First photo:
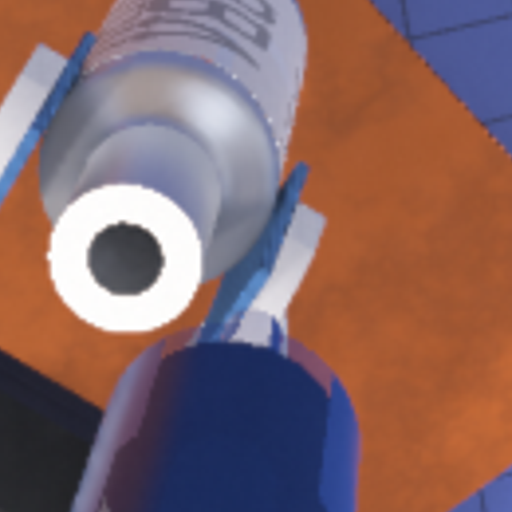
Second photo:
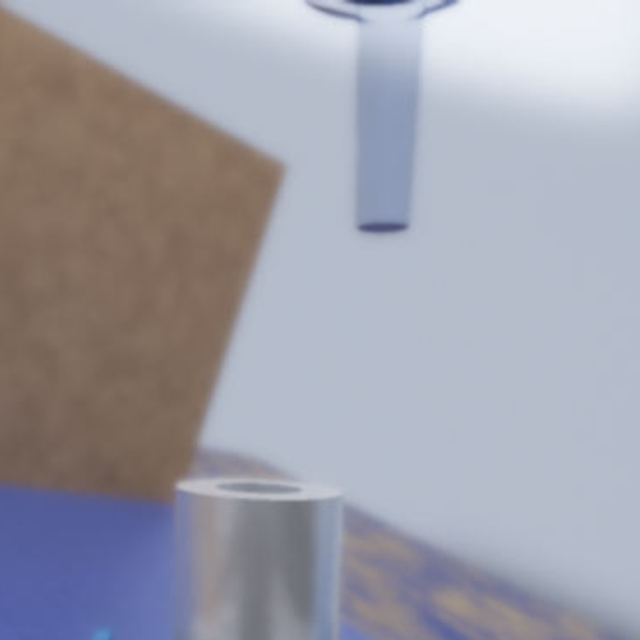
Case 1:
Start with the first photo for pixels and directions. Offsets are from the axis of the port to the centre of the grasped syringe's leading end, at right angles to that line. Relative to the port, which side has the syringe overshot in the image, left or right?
Right
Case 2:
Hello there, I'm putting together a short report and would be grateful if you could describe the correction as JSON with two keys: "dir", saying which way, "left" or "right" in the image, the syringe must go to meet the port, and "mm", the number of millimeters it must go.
{"dir": "left", "mm": 12.1}
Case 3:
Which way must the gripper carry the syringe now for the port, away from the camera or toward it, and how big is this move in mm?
Away from the camera, 4.8 mm.
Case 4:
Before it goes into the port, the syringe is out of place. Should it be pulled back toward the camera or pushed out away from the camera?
Pushed out
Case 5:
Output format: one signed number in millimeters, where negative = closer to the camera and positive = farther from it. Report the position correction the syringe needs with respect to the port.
4.8
